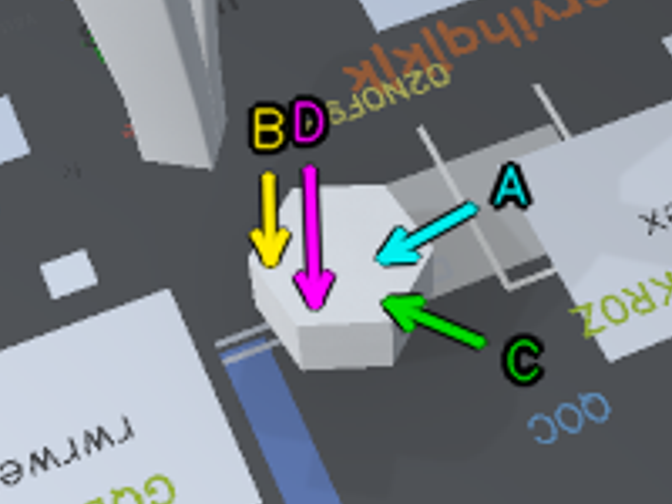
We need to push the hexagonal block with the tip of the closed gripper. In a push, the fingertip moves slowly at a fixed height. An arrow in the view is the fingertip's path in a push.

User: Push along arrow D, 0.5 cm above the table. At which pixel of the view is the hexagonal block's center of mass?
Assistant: (342, 277)

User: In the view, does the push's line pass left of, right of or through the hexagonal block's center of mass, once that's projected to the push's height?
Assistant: Left of it

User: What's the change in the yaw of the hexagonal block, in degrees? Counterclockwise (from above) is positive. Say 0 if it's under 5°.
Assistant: 22
